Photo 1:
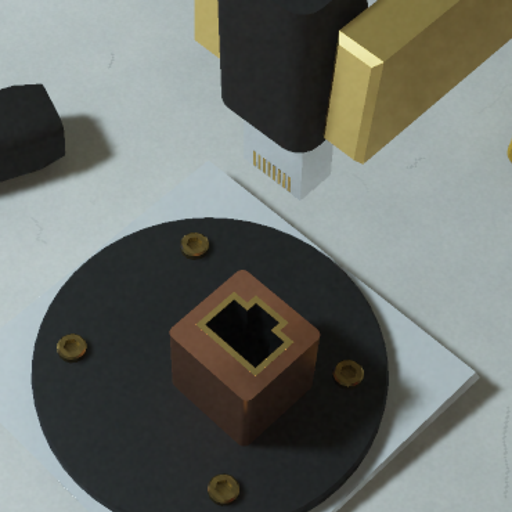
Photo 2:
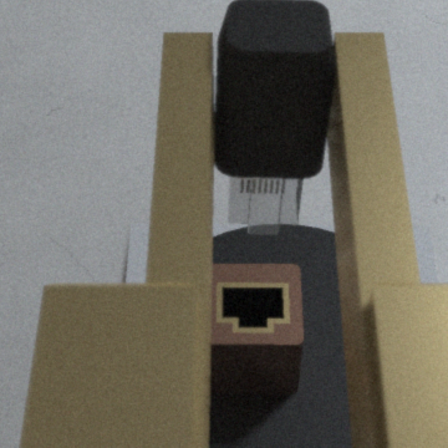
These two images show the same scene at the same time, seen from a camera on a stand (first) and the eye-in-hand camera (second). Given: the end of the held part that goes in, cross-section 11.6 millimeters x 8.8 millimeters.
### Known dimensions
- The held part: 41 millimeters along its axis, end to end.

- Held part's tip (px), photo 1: (286, 167)
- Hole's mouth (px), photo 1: (244, 333)
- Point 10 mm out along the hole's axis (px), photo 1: (246, 304)
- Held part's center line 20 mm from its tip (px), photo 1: (289, 78)
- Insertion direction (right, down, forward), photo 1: [0.06, 0.49, 0.87]
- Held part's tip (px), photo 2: (262, 210)
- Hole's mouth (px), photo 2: (252, 302)
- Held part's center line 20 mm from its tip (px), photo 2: (269, 126)
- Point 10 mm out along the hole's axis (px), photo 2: (254, 273)
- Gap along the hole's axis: 39.8 mm
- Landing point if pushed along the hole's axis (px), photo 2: (256, 338)
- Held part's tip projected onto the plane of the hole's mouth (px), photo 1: (274, 302)

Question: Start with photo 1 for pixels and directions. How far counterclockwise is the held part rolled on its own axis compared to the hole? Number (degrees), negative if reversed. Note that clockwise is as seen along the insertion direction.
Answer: 0

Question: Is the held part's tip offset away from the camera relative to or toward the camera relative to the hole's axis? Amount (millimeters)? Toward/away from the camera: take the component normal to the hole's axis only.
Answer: 6.7 mm away

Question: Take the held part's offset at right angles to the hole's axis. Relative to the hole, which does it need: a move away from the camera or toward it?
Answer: toward

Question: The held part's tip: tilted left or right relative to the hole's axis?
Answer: Right

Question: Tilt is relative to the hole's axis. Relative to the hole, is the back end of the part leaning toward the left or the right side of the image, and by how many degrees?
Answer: Toward the left side, 2 degrees

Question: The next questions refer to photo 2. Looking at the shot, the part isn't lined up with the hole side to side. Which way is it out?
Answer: Right

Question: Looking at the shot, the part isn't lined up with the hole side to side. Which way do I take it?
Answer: Left
